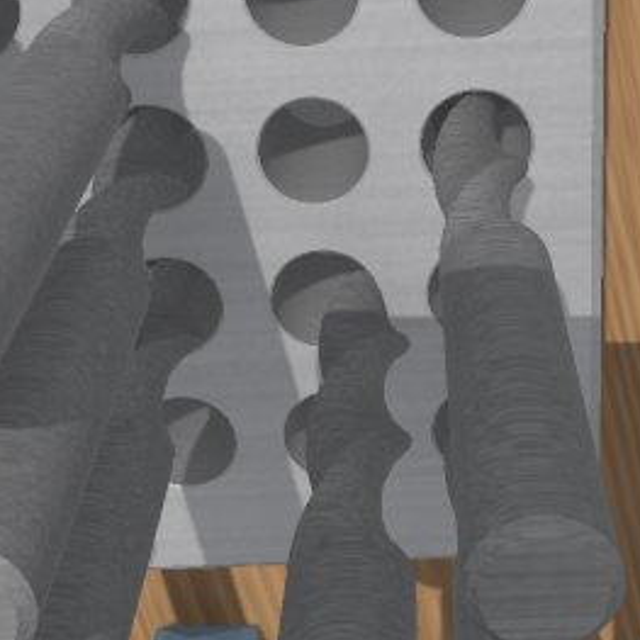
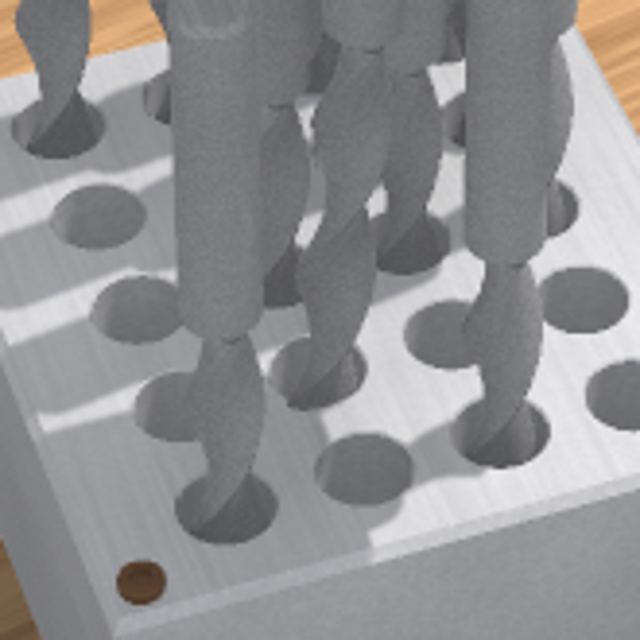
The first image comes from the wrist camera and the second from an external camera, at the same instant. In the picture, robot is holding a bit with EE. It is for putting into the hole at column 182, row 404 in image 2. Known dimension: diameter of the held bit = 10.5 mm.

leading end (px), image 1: (366, 310)
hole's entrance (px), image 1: (334, 437)
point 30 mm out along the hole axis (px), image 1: (324, 574)
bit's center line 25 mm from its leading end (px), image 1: (362, 390)
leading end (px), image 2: (321, 394)
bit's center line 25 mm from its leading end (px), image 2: (337, 257)
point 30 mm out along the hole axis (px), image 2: (176, 244)
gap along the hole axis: 1 mm
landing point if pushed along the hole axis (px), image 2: (322, 397)
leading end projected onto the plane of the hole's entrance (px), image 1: (366, 308)
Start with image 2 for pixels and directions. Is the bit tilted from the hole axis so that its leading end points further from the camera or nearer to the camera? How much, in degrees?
1° nearer
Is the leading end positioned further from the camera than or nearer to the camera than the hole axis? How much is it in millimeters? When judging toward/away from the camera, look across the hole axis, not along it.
0 mm
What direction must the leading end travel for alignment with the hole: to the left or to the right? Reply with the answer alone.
left
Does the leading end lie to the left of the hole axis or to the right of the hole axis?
right
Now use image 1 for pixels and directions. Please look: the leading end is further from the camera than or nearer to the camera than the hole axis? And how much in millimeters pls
18 mm nearer
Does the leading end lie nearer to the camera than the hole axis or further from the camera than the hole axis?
nearer
